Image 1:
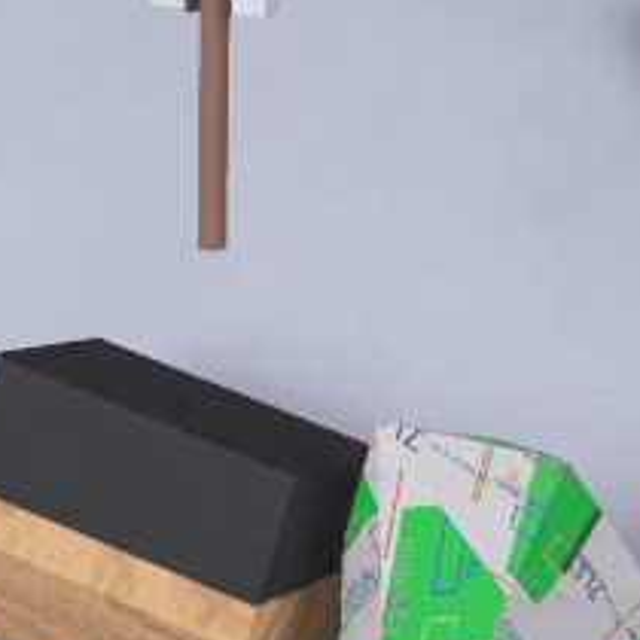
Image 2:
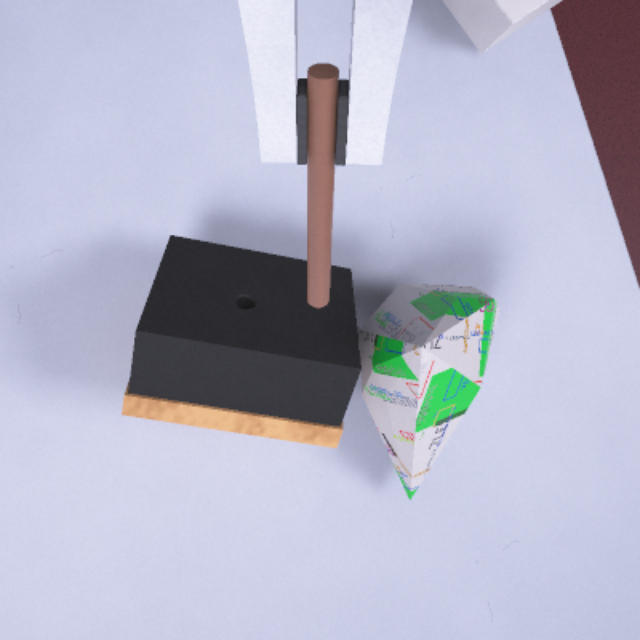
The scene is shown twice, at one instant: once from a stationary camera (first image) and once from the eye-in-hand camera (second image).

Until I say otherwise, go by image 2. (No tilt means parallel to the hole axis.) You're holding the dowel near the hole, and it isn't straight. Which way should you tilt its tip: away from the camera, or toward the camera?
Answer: toward
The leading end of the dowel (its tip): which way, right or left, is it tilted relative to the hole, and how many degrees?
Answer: Right, 11°
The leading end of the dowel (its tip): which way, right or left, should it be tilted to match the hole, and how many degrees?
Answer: Left, 11°
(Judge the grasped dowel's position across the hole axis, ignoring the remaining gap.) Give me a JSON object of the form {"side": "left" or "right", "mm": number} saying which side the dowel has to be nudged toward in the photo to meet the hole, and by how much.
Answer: {"side": "left", "mm": 19.6}
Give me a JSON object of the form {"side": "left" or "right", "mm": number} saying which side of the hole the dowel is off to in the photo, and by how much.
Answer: {"side": "right", "mm": 19.6}
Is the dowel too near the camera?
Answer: Yes
